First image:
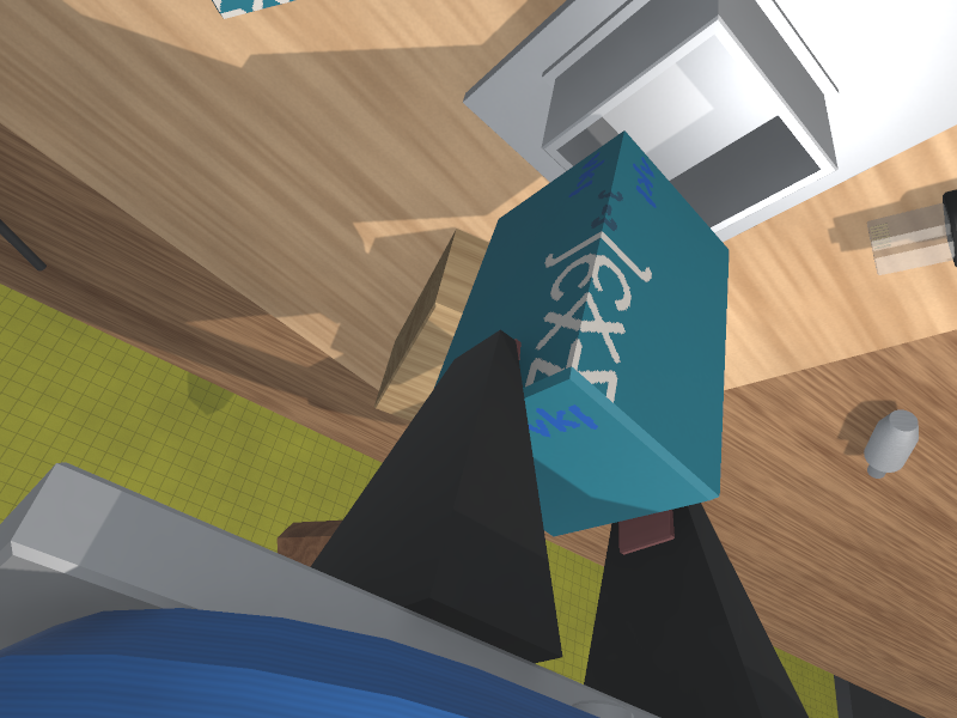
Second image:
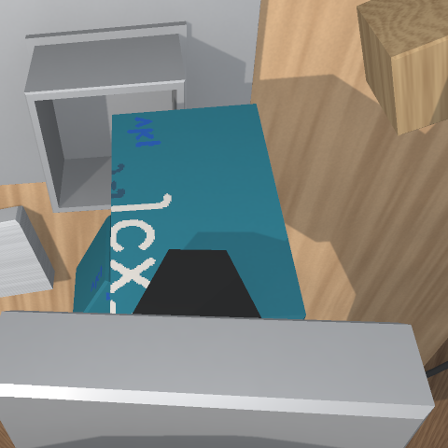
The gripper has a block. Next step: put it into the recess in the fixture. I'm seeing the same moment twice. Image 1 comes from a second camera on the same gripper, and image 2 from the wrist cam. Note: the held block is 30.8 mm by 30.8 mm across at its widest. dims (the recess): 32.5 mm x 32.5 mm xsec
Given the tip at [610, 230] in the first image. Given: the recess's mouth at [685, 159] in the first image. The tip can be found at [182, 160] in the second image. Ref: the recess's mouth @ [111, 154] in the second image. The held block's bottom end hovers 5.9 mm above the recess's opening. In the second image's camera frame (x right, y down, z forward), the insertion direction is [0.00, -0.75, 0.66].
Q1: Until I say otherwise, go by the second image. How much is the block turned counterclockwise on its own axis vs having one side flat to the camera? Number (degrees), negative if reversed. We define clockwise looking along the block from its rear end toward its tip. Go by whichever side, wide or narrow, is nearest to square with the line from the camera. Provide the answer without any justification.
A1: -4.5
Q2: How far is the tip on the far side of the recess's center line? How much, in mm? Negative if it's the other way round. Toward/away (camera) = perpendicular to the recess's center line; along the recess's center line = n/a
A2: -1.3
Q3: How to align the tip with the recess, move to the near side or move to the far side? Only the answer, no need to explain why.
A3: Far side
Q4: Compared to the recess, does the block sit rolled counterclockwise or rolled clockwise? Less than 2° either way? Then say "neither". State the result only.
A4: neither
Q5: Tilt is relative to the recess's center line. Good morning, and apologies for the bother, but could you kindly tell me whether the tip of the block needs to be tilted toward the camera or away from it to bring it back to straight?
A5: Away
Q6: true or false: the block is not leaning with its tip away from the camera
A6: true
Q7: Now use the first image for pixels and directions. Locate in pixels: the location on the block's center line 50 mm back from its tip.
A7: [565, 445]
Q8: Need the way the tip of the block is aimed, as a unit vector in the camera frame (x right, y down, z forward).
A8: [0.25, -0.74, 0.63]
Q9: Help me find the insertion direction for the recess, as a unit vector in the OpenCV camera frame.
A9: [0.18, -0.80, 0.58]
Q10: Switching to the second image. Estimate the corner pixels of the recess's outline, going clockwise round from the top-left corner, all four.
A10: [34, 100], [176, 89], [177, 200], [58, 208]
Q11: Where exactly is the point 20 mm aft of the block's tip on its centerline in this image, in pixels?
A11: [189, 224]
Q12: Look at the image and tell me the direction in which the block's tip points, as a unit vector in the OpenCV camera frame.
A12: [0.00, -0.82, 0.58]
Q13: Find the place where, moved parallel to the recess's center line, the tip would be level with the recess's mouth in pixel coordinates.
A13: [181, 145]
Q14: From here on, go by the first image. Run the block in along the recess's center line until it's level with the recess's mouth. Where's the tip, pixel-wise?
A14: [612, 210]
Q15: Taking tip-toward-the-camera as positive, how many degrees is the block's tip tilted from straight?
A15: -4.7 degrees
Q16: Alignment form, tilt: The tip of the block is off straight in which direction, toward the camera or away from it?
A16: The tip is off straight by 4.7° away from the camera.
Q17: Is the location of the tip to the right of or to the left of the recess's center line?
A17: Left
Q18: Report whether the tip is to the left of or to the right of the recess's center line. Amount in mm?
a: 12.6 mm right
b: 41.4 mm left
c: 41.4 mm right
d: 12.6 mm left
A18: d
